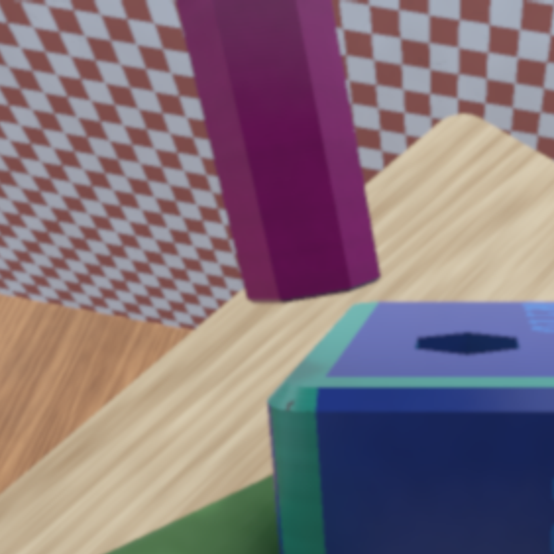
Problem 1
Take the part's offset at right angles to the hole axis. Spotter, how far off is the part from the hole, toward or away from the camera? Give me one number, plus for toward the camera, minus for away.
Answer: +7.8 mm
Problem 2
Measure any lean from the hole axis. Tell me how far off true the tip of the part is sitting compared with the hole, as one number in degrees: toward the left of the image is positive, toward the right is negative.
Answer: -8°
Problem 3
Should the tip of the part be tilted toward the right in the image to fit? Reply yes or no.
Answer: no
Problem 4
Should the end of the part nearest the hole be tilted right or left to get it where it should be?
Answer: left
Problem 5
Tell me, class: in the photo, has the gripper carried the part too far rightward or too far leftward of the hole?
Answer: It has carried it too far leftward.
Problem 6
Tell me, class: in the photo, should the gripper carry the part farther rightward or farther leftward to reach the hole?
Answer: It should carry it farther rightward.
